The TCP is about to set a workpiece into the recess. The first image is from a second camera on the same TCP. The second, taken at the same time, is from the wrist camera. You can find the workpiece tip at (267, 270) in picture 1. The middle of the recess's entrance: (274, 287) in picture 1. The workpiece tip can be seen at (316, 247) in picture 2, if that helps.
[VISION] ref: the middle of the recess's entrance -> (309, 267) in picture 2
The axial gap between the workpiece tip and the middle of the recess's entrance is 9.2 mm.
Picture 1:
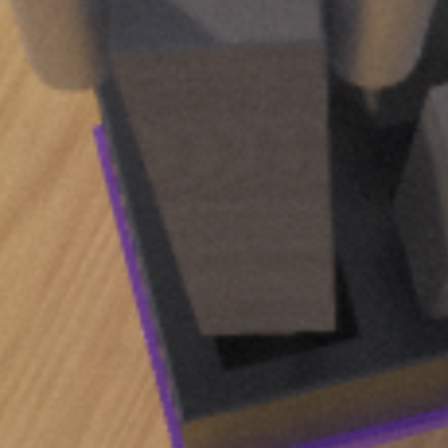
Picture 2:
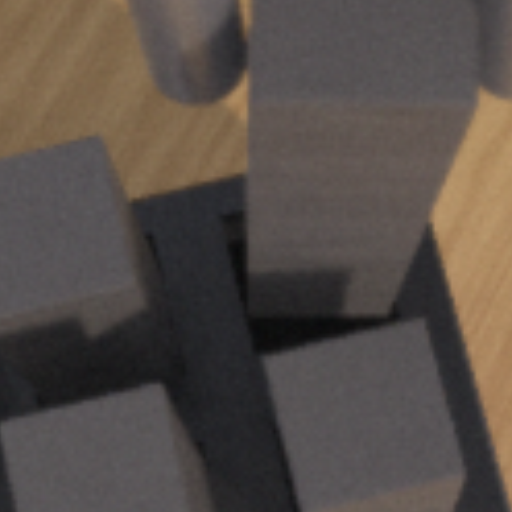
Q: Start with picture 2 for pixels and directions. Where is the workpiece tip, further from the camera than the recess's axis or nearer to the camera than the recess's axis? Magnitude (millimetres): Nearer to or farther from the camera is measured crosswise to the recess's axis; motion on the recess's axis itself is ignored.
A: Nearer, 0.2 mm
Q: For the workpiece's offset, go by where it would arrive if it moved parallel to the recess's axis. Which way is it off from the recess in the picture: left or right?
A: Right
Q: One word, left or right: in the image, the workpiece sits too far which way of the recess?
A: right
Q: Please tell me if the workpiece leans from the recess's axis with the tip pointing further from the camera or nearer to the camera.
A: Further
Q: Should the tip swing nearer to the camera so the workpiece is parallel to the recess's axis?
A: Yes
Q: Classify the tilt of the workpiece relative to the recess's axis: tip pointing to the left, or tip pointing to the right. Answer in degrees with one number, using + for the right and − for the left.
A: -4
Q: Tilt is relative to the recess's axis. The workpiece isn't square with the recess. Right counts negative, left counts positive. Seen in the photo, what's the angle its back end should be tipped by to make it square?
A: 4°
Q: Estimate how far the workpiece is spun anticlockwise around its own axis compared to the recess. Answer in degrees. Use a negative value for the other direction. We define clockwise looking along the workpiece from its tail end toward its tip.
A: -14
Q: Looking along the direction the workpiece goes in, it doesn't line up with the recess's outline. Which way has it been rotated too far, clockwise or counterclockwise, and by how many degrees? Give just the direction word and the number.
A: clockwise 14
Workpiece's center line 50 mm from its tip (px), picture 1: (242, 121)
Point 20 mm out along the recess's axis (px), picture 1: (278, 248)
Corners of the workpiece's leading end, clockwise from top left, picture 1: (200, 211), (331, 205), (335, 331), (201, 335)
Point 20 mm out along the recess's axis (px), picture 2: (304, 222)
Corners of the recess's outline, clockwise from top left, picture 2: (219, 216), (363, 180), (400, 319), (254, 355)
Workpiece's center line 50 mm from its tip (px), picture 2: (338, 130)
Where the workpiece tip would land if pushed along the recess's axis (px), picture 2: (318, 267)
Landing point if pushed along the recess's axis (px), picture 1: (265, 287)
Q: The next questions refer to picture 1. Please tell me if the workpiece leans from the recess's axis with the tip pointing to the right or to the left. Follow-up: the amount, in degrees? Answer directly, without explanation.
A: Right, 5°
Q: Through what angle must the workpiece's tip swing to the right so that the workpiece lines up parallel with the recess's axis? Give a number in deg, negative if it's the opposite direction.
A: -5
